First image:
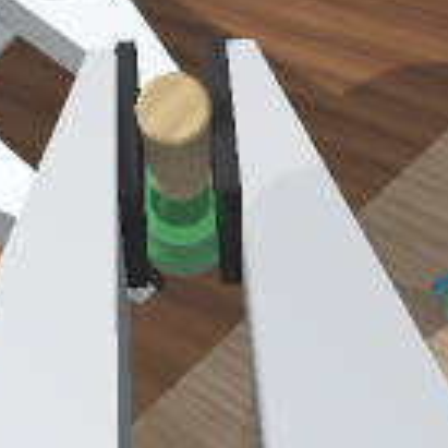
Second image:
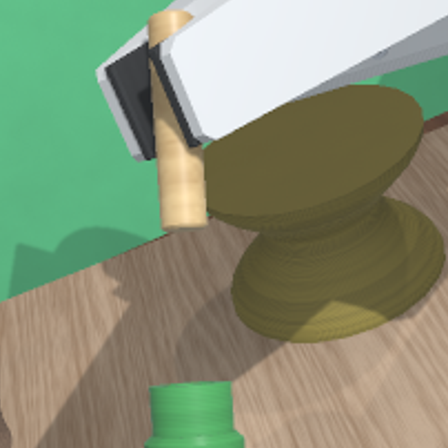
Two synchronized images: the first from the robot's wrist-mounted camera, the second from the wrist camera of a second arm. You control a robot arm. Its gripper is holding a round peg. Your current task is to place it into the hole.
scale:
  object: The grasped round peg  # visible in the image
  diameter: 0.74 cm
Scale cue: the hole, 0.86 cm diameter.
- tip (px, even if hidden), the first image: (179, 171)
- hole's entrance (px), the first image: (180, 196)
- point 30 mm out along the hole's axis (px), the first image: (178, 151)
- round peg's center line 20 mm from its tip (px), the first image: (176, 134)
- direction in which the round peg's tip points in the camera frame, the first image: [0.07, 0.33, 0.94]
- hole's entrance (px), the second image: (189, 384)
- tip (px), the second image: (184, 229)
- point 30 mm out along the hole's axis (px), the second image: (176, 193)
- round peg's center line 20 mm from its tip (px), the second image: (175, 100)
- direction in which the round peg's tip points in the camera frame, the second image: [0.07, 0.99, 0.10]
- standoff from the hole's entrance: 0.0244 m
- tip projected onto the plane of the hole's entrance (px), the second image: (195, 383)
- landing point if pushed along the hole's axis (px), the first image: (181, 205)
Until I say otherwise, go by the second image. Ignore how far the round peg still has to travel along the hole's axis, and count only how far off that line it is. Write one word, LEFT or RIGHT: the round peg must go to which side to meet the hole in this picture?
LEFT
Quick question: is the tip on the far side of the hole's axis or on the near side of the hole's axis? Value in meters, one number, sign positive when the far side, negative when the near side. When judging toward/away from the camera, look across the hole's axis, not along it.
0.0009
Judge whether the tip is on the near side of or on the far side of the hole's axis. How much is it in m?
far side, 0.0009 m
